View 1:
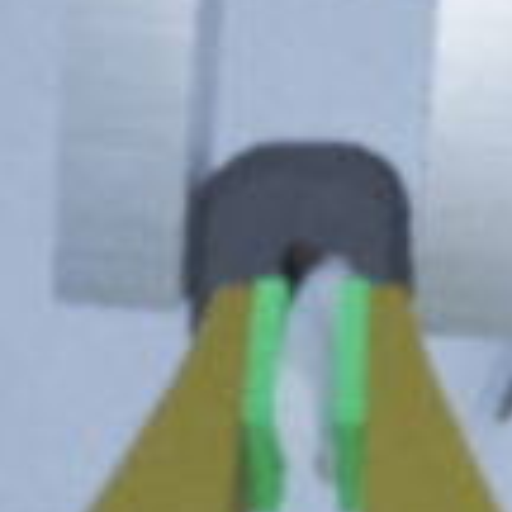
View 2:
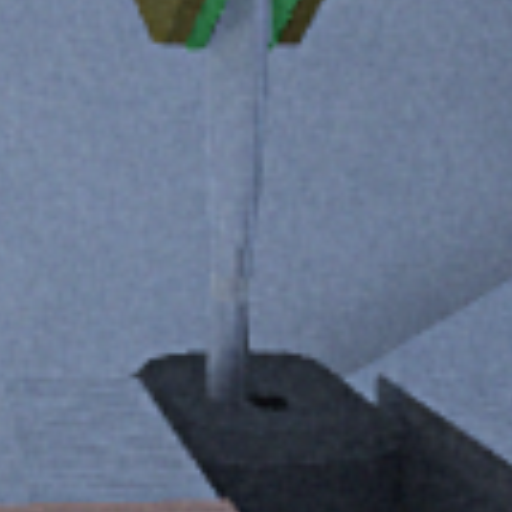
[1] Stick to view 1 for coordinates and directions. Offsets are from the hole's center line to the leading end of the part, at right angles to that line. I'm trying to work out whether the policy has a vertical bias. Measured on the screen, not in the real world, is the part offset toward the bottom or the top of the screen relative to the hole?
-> Bottom
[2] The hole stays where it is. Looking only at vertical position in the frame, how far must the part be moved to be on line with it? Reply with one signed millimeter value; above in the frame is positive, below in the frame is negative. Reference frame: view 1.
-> +1.1 mm
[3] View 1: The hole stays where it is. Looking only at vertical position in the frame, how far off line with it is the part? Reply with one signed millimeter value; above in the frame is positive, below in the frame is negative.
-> -1.1 mm
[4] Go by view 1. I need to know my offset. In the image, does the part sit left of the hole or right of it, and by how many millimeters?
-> Right of it, 3.7 mm
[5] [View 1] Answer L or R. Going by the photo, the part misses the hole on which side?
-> R
